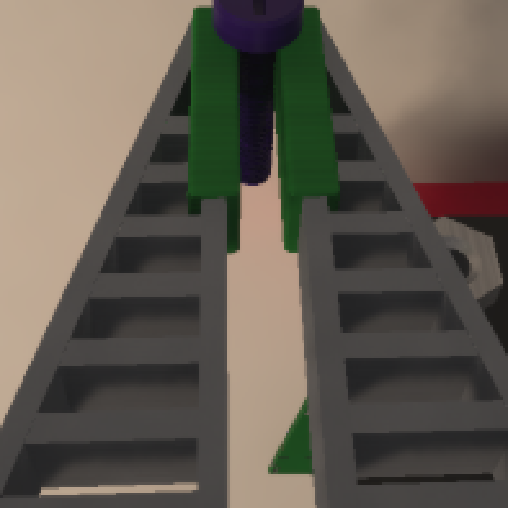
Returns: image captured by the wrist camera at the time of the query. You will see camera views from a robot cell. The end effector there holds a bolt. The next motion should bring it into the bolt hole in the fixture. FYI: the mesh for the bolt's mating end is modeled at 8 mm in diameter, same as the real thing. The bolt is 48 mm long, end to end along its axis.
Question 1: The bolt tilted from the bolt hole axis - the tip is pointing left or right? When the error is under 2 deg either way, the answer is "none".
none

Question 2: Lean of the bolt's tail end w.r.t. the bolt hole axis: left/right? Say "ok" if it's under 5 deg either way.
ok

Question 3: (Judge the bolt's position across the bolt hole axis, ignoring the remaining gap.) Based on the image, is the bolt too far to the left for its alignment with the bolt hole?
Yes

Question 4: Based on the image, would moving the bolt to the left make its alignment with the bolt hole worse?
Yes
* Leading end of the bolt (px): (251, 170)
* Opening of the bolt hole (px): (452, 260)
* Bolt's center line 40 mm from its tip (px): (257, 27)
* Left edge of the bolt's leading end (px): (233, 167)
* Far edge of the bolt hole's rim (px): (454, 243)
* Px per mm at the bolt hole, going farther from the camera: 4.1
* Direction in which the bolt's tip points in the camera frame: [-0.04, 0.71, 0.70]

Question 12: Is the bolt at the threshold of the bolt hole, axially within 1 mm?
No
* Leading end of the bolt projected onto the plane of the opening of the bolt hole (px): (249, 219)
